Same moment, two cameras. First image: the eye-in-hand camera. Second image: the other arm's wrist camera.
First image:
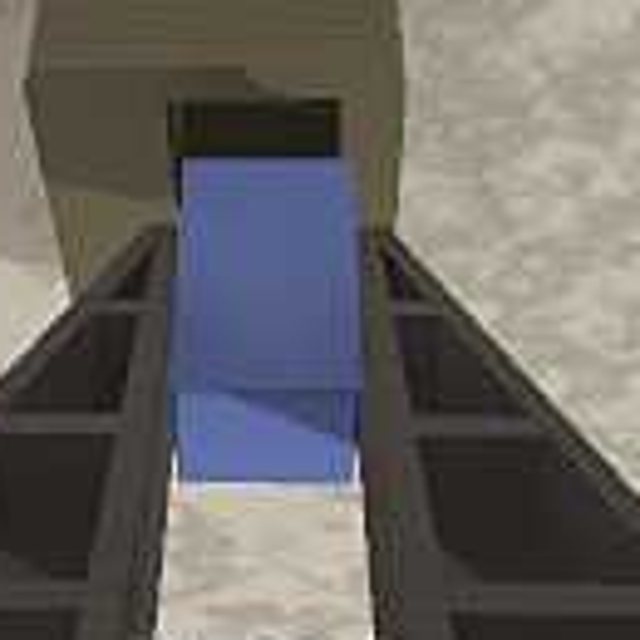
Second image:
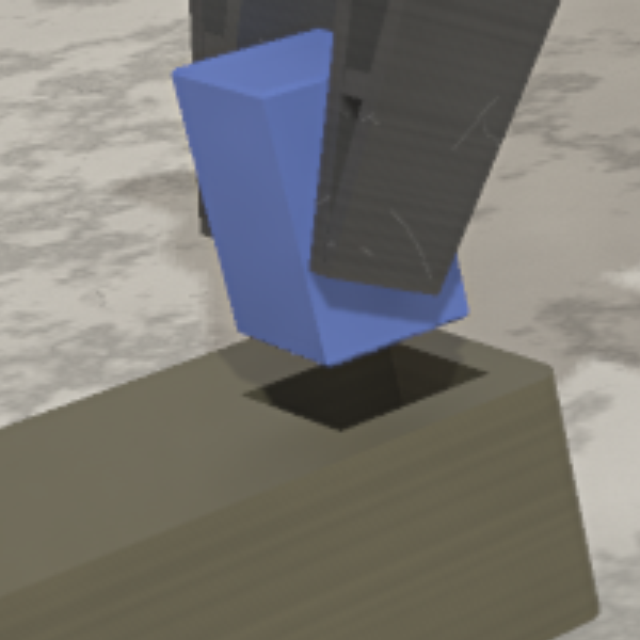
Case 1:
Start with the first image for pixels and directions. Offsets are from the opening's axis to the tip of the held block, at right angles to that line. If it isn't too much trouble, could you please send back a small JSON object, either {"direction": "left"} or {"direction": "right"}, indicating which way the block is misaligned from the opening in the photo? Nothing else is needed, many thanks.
{"direction": "right"}
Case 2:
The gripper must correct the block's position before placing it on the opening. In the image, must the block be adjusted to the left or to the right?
To the left
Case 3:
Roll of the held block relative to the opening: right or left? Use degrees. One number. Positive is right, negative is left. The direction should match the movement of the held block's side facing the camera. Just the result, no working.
2
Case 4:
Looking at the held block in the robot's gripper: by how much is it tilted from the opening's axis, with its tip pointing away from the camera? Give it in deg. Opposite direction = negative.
0
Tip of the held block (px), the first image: [267, 209]
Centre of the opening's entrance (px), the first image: [255, 159]
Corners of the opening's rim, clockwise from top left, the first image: [163, 101], [343, 99], [339, 212], [176, 213]
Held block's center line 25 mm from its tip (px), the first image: [266, 408]
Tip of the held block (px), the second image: [354, 326]
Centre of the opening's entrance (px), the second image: [365, 383]
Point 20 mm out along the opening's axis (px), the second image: [323, 205]
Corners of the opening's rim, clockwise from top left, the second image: [239, 394], [387, 339], [490, 373], [340, 431]
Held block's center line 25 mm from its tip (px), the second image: [300, 95]
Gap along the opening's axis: 0.0070 m
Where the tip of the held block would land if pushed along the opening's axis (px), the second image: [368, 387]
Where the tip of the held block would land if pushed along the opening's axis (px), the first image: [268, 161]
